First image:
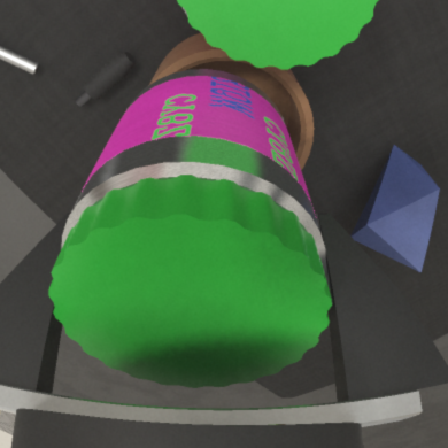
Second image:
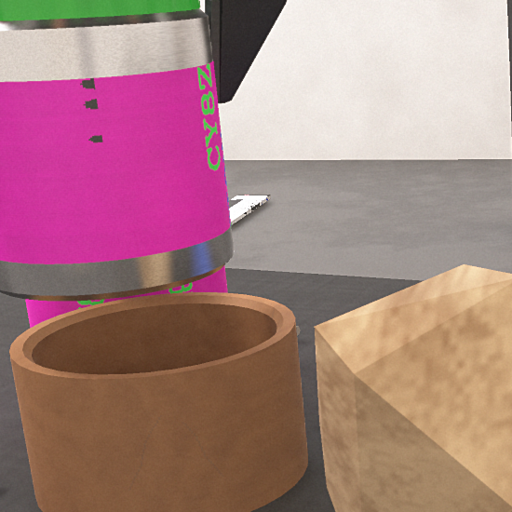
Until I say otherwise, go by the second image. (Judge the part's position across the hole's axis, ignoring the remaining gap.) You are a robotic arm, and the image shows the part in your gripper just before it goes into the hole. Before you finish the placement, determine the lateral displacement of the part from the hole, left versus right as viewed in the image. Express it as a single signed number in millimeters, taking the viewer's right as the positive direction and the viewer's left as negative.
-8.9 mm

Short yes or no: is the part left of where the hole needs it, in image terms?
Yes
